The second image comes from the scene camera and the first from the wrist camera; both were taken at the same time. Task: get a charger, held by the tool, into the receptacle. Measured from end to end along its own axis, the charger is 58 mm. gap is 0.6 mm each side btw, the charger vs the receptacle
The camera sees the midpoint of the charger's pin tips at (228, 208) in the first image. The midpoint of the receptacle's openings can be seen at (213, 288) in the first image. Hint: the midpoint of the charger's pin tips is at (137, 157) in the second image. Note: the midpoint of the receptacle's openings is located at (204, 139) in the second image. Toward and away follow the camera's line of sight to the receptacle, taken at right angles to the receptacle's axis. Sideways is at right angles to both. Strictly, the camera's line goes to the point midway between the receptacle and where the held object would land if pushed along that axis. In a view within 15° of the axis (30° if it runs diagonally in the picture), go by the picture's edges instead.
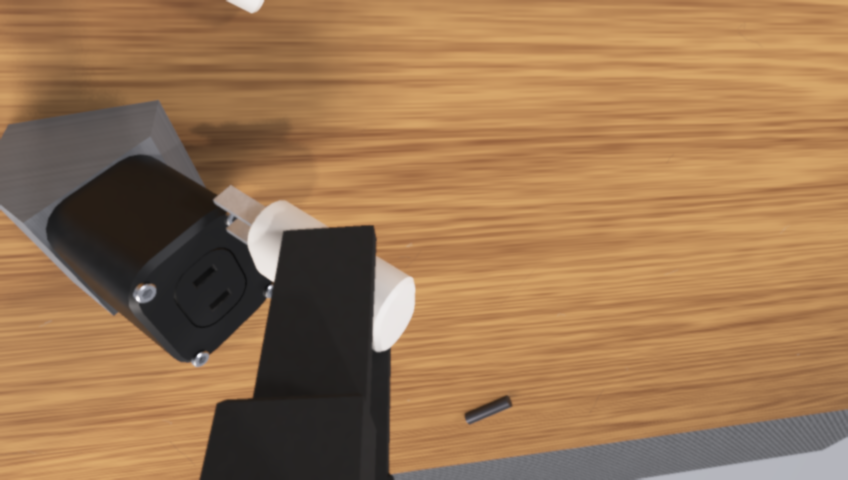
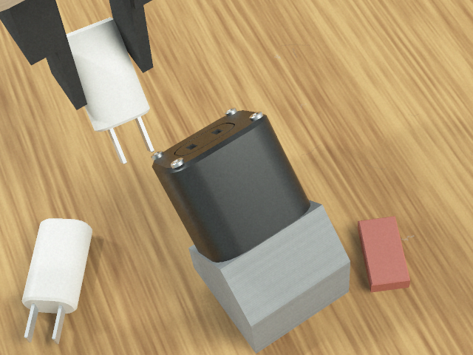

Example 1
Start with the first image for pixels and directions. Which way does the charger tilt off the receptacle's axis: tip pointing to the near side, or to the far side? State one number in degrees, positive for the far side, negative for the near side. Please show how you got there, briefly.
If it were straight, the charger would be seen about 47° from end-on
It's seen about 53° from end-on
Its rear end leans 53 - 47 = 6° to the far side, so its tip points to the near side
Answer: -6
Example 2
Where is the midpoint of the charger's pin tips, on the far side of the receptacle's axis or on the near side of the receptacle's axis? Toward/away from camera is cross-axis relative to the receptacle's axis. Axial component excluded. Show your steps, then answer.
The first image: tip at (228, 208), receptacle at (213, 288)
The second image: tip at (137, 157), receptacle at (204, 139)
Let g be the gap along the axis, d the offset away from the first image's camera, and s the offset downward in the first image
s ≈ -21.5 mm
In the first image it looks -10.5 mm out along the axis: 0.77 g + 0.64 d + 0.05 s = -10.5
In the second image it looks -28.7 mm across the axis (right is positive): 0.85 d + 0.52 s = -28.7
Solving: g = 4.9 mm, d = -20.6 mm
Answer: Near side
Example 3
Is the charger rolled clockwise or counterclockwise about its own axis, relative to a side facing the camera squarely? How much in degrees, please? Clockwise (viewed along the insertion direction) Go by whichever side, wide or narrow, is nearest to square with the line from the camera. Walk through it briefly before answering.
Across its tip, its midline runs from (219, 215) to (236, 201)
Square to the camera, that would run from (221, 217) to (234, 199)
So it's rolled about 22° clockwise
Answer: 22° clockwise
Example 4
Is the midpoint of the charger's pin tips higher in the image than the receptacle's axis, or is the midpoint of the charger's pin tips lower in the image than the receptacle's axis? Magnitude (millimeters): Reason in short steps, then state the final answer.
Tip at (228, 208), receptacle at (213, 288)
Gap along the axis ≈ 4.7 mm
Pushed straight in, it lands at (217, 201)
Its miss has a component of 74.9 px toward the top of the picture
Scale that way ≈ 3.48 px/mm
Offset = 74.9 / 3.48 = 21.5 mm
Answer: 21.5 mm higher
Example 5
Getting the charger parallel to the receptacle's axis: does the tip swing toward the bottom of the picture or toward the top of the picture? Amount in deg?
1° down
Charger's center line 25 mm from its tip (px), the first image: (295, 251)
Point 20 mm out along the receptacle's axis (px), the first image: (257, 320)
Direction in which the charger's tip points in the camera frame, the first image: [-0.82, -0.48, 0.31]
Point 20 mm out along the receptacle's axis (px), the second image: (182, 97)
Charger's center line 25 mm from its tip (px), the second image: (115, 102)
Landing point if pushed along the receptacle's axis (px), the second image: (143, 166)
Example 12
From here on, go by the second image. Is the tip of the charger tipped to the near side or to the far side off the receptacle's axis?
Near side
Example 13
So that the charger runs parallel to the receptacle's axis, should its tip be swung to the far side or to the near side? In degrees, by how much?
3° to the far side
